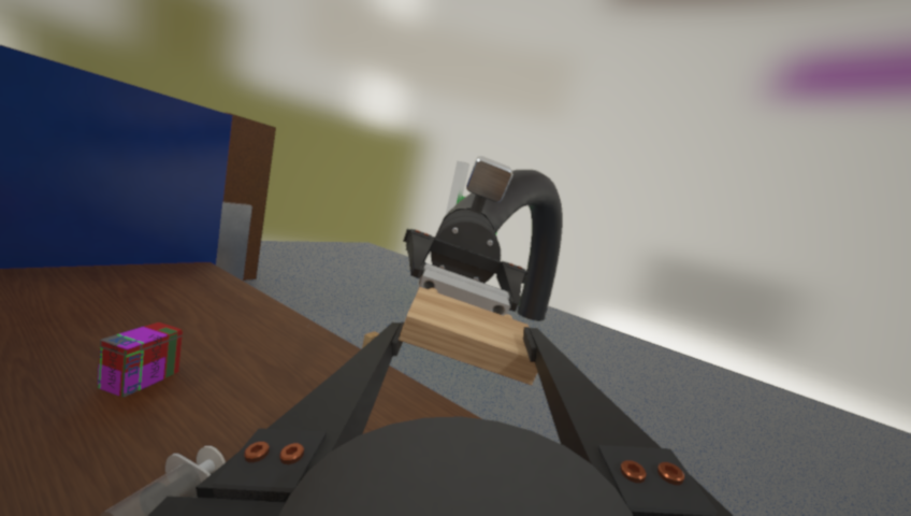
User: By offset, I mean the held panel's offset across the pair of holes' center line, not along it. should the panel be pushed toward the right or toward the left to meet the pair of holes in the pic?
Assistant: toward the left
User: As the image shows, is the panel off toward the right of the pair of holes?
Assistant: Yes
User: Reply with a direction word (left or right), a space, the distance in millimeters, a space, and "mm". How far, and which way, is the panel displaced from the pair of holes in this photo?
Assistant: right 3.9 mm
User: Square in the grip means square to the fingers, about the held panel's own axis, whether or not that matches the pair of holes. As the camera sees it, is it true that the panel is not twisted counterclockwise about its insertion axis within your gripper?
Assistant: Yes
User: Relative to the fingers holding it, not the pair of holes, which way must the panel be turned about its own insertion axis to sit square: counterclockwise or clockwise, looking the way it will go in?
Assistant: Counterclockwise
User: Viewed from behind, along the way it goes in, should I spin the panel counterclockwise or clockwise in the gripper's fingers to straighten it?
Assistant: counterclockwise
